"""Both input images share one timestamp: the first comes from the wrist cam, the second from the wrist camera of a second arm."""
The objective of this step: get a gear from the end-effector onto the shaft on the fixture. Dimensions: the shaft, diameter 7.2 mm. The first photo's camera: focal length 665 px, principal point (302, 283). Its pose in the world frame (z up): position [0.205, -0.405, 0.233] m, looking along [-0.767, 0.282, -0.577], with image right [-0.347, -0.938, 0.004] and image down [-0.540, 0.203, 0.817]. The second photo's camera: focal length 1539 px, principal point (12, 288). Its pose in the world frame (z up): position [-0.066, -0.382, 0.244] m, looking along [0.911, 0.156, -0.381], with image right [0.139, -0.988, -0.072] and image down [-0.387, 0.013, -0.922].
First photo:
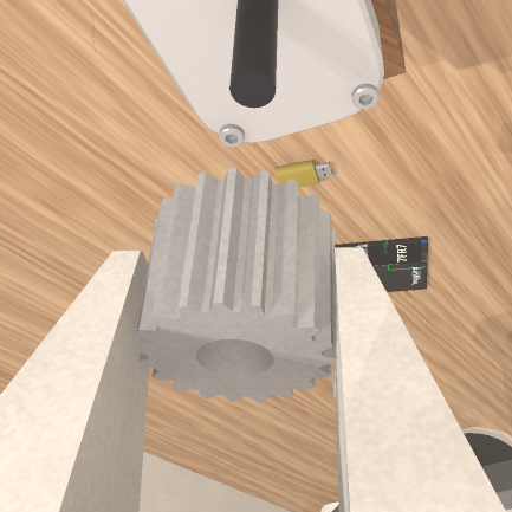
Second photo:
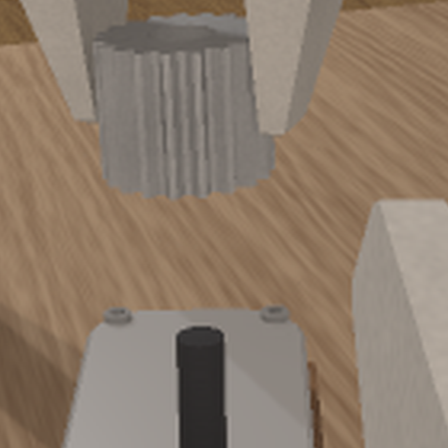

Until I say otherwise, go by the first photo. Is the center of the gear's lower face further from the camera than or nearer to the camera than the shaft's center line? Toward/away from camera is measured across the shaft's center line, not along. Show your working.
The first photo: leading end at (245, 231), shaft at (252, 89)
The second photo: leading end at (188, 171), shaft at (200, 336)
Let g be the gap along the axis, d the offset away from the first photo's camera, and s the offset to the right in the first photo
s ≈ 0.3 mm
In the first photo it looks 18.7 mm out along the axis: 0.62 g + 0.78 d = 18.7
In the second photo it looks 23.3 mm out along the axis: 0.91 g - 0.36 d - 0.2 s = 23.3
Solving: g = 26.7 mm, d = 2.7 mm
Answer: Further
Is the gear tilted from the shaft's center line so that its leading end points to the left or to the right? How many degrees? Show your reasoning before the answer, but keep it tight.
Leading end at (245, 231)
10 mm back along its center line: (240, 291)
If it were straight, that would be at (242, 291)
The difference has a component of 1.6 px to the left
At about 7.82 px/mm, that's 1.6 / 7.82 = 0.2 mm
Its back end leans asin(0.2 / 10) = 1° that way, so its leading end points to the right
Answer: Right, 1 deg
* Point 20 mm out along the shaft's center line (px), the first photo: (247, 182)
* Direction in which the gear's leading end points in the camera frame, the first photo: [0.02, -0.82, 0.58]
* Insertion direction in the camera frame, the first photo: [0.00, -0.82, 0.58]
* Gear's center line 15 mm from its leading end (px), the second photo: (182, 67)
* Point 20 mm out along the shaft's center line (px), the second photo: (196, 209)
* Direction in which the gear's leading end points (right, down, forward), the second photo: [0.09, 0.92, 0.37]
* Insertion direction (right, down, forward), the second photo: [0.07, 0.92, 0.38]
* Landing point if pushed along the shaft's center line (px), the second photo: (193, 343)
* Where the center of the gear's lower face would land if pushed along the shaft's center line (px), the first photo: (253, 103)
